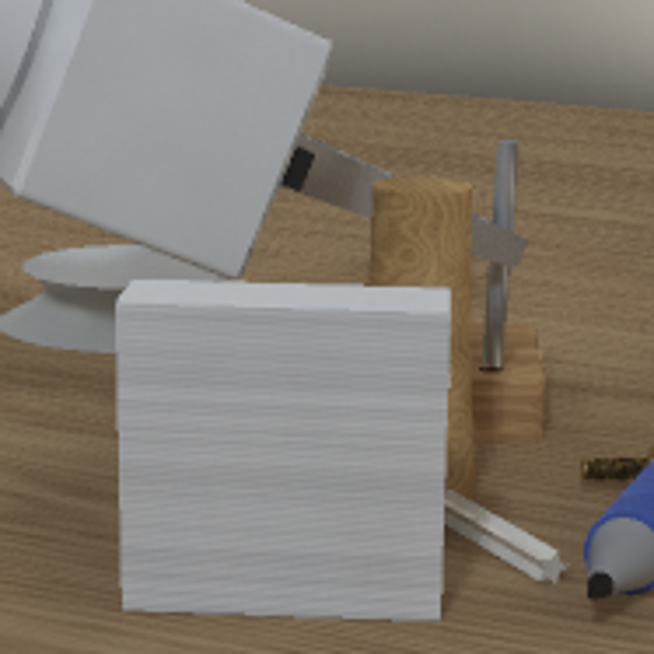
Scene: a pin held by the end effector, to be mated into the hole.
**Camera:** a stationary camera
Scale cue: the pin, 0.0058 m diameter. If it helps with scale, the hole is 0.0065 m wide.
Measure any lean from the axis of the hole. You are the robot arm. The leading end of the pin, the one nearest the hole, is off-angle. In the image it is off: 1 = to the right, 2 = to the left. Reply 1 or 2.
2
